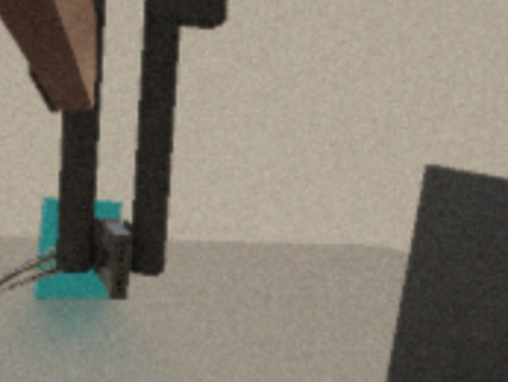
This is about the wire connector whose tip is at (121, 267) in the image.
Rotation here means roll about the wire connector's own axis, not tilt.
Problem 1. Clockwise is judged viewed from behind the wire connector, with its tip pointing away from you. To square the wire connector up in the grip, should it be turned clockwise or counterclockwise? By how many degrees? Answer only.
0°

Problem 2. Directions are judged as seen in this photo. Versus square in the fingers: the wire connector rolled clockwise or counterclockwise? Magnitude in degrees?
0°

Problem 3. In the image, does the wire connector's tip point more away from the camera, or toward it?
toward
